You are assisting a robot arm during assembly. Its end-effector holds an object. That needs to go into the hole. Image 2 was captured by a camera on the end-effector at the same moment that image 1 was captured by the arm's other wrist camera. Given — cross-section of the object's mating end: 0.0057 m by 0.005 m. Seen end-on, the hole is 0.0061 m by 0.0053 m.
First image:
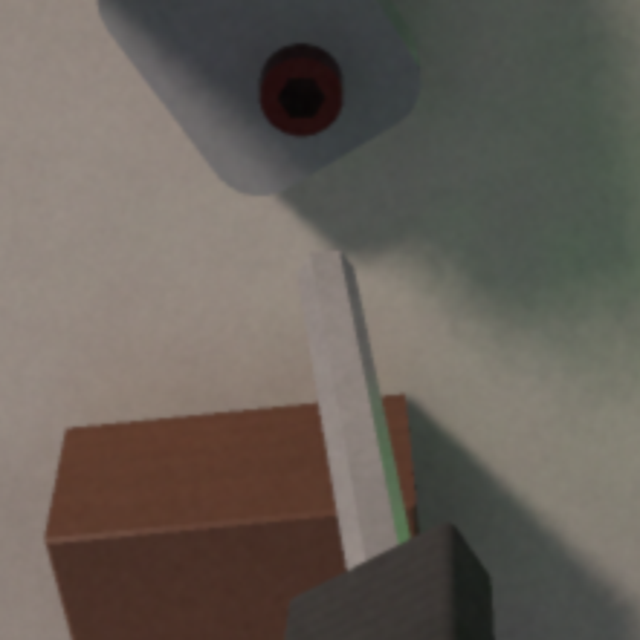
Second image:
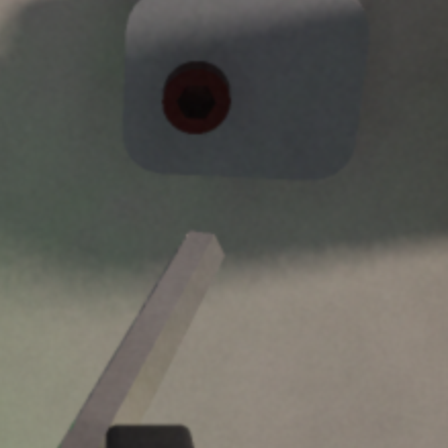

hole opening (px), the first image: [301, 98]
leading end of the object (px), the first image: [325, 268]
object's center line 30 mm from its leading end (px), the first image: [366, 486]
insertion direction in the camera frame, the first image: [-0.03, -0.58, 0.81]
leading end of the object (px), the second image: [201, 250]
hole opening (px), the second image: [196, 102]
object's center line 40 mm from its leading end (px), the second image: [107, 420]
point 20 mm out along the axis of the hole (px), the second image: [195, 144]
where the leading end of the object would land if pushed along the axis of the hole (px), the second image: [202, 123]
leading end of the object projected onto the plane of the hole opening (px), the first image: [319, 76]
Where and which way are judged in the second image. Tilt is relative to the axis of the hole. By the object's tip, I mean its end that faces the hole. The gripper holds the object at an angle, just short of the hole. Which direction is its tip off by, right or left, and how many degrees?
Right, 12 degrees
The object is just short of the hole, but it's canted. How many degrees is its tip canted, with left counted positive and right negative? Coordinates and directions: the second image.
-12°
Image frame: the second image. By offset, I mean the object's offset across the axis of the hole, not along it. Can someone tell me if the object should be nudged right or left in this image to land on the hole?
It should be nudged left.
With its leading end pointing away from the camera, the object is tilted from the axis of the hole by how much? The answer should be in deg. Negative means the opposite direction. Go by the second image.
1
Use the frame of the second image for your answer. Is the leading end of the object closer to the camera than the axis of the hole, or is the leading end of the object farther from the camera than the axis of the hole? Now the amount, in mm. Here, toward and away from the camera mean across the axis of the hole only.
farther, 3.5 mm
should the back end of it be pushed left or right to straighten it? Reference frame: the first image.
left
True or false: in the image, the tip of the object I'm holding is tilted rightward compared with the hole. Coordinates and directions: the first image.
False
